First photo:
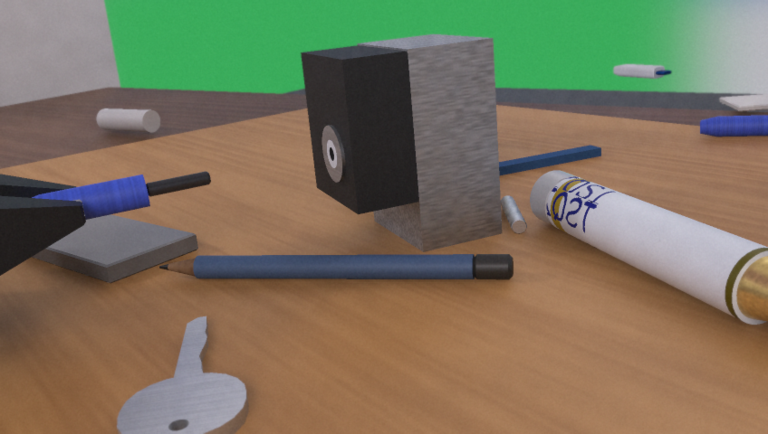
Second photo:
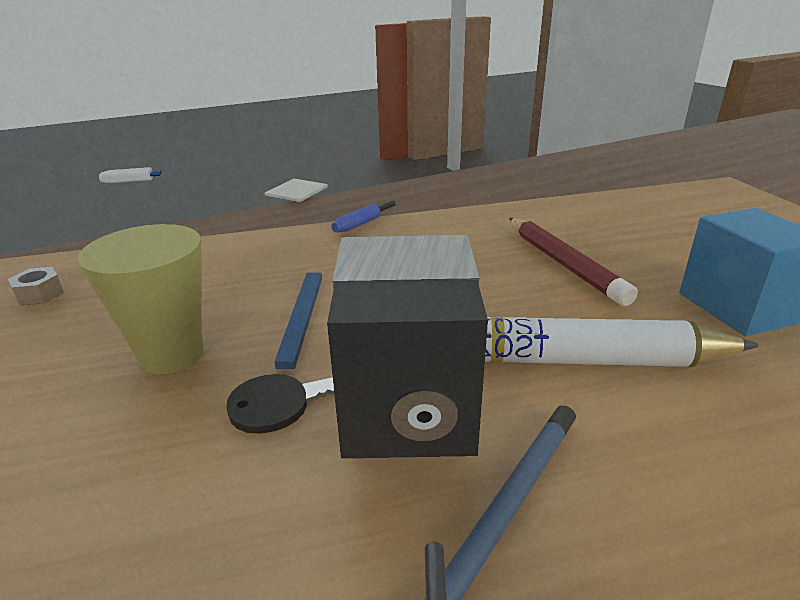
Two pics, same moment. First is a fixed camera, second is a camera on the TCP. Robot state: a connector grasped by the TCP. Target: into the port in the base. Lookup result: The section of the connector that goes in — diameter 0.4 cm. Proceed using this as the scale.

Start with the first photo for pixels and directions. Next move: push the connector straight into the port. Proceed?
Yes. It's lined up and straight, so slide it straight in.
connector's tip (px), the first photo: [209, 177]
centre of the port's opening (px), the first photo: [331, 154]
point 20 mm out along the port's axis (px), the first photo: [269, 165]
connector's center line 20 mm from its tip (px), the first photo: [139, 191]
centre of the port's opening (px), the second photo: [424, 416]
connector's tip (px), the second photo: [433, 545]
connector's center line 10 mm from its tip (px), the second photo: [436, 593]
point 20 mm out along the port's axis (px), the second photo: [428, 476]
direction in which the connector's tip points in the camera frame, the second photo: [0.01, -0.54, 0.84]
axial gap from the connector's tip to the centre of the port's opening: 37.9 mm
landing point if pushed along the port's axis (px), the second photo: [425, 418]
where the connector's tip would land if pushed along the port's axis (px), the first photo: [332, 155]
